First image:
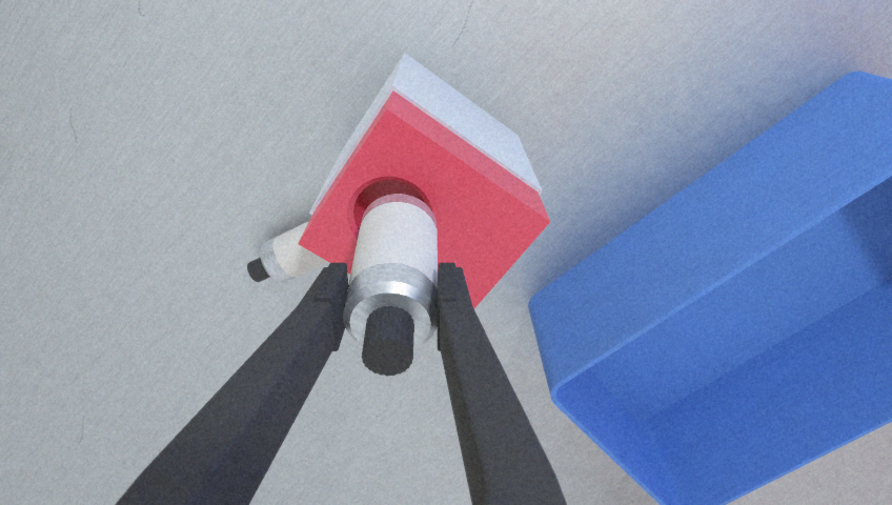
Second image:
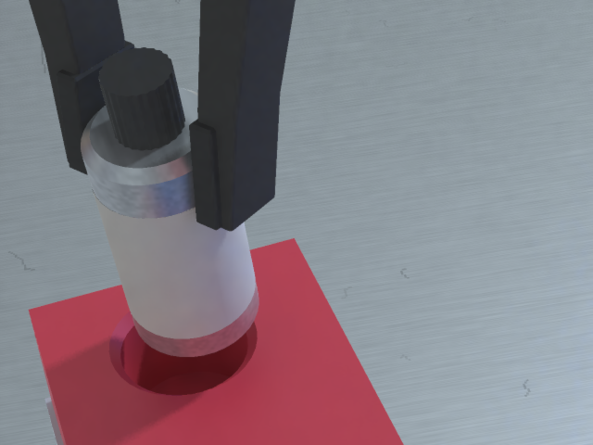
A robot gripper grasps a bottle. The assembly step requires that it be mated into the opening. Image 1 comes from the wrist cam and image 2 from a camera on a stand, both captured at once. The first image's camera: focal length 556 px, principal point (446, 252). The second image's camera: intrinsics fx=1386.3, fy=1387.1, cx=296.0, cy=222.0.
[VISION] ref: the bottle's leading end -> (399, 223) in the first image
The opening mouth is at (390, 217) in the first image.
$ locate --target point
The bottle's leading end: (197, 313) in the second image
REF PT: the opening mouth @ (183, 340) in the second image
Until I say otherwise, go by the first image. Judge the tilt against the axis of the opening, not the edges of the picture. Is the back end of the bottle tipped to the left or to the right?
right
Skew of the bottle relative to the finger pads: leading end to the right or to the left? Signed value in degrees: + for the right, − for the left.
-1
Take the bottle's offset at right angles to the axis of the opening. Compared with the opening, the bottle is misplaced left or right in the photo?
Right
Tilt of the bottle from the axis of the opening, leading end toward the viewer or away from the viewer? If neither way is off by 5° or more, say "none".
Toward
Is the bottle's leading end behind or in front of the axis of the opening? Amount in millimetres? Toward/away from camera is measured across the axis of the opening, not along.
In front, 2 mm
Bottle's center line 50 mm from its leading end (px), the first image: (390, 325)
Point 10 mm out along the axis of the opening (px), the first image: (387, 229)
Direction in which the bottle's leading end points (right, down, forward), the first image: [-0.02, -0.56, 0.83]
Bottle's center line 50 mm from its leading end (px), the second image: (149, 123)
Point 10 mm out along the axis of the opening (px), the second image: (177, 304)
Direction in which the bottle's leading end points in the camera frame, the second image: [0.11, 0.69, 0.72]
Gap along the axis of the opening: 8 mm
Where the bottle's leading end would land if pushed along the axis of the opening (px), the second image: (202, 344)
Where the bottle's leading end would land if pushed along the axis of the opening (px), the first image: (401, 213)
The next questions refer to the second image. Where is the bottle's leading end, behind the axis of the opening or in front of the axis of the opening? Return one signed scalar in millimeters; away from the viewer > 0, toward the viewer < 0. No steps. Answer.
-2
